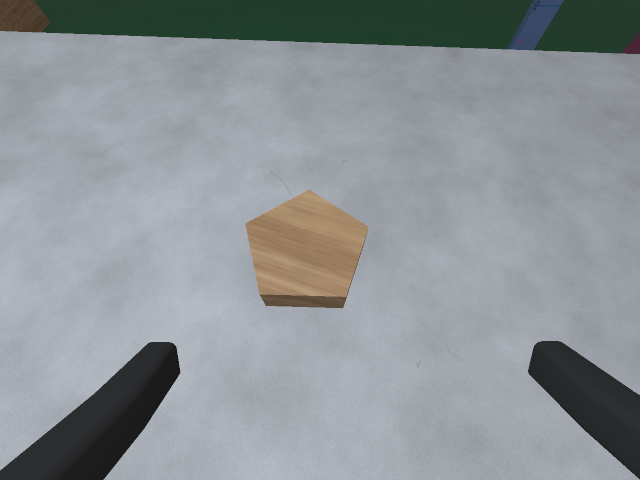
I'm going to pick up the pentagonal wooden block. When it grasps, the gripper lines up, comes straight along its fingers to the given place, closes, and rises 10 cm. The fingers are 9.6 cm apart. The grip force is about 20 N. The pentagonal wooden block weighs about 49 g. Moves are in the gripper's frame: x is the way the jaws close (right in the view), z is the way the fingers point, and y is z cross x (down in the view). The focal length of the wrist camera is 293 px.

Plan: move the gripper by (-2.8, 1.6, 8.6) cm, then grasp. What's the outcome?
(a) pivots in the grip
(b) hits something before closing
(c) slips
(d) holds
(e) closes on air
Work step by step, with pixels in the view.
Open fingertips: (201, 281) and (370, 281)
Their height above the table: 1.5 cm
Way in: clear.
The fingers overlap it by 1.2 cm from their tips.
Width at the pads: 5.2 cm
Once gripped, the pads press on it about 20° from head-on.
Weight: about 49 g
Center of mass: (306, 251)
The pads can hold that.
Answer: d
